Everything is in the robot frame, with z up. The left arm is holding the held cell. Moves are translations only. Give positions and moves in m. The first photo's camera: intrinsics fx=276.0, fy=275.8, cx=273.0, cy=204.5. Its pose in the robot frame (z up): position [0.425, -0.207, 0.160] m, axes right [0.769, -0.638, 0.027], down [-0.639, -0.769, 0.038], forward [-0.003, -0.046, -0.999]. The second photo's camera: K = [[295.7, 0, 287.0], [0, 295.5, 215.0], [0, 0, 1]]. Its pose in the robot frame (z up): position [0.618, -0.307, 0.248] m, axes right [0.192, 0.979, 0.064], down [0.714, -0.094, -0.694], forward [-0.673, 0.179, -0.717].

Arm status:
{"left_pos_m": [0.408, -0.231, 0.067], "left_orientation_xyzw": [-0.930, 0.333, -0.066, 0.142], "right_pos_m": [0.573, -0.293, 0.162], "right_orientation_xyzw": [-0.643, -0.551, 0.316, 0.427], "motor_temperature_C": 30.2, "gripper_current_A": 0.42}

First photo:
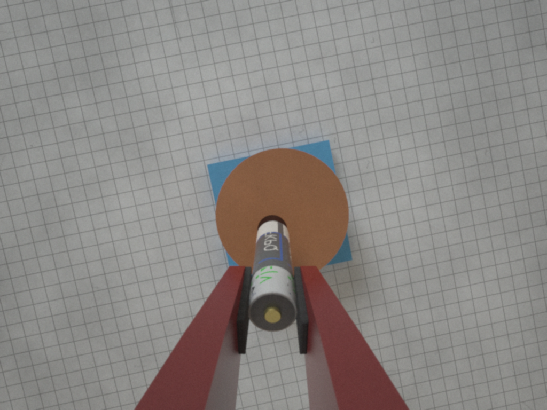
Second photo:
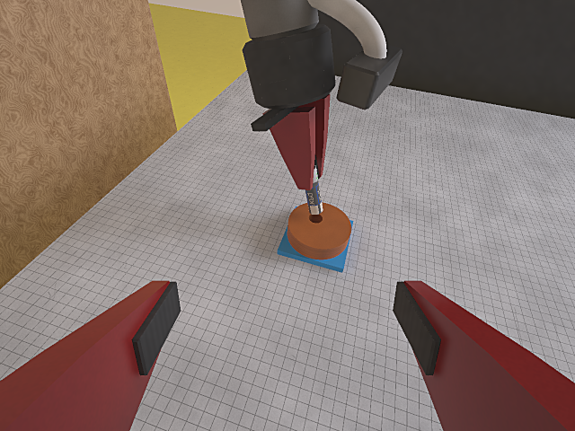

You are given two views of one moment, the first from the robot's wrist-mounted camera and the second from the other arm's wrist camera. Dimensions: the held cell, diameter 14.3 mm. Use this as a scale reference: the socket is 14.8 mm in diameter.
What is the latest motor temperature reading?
30.2 C
